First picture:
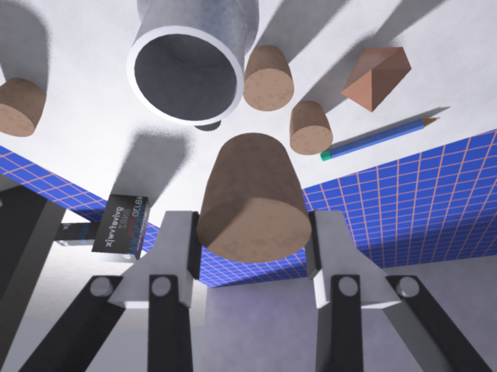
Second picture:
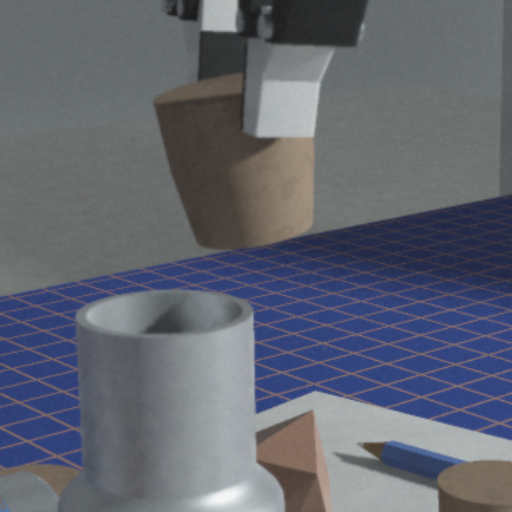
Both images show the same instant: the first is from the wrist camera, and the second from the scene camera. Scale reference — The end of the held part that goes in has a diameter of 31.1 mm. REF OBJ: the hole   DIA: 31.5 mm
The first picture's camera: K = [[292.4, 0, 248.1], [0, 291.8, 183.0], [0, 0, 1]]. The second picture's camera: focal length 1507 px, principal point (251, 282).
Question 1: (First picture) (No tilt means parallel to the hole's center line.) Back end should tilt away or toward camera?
away
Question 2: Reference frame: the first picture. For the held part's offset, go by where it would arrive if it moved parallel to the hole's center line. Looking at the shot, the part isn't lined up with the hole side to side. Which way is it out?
Right
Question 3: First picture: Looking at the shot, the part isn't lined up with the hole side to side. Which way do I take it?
Left
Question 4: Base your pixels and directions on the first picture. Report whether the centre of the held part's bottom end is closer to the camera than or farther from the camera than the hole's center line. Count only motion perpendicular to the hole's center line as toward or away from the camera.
Farther
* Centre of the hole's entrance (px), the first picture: (186, 83)
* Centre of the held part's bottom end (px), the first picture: (252, 161)
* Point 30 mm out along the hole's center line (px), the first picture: (172, 157)
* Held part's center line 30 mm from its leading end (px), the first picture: (253, 229)
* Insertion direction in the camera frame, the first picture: [0.00, -0.82, 0.57]
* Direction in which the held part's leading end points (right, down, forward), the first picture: [0.00, -0.72, 0.69]
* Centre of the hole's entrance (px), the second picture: (164, 312)
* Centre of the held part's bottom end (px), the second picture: (254, 231)
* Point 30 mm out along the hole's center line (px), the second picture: (159, 165)
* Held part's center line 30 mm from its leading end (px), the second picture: (231, 96)
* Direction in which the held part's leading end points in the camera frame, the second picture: [0.16, 0.94, 0.29]
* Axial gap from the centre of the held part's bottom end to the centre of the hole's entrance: 10.4 mm
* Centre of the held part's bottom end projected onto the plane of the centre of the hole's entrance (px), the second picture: (255, 277)
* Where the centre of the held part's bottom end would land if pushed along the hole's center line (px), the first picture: (252, 140)
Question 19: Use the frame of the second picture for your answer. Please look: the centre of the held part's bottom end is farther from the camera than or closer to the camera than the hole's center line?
Farther
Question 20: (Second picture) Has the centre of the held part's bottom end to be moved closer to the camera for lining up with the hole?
Yes
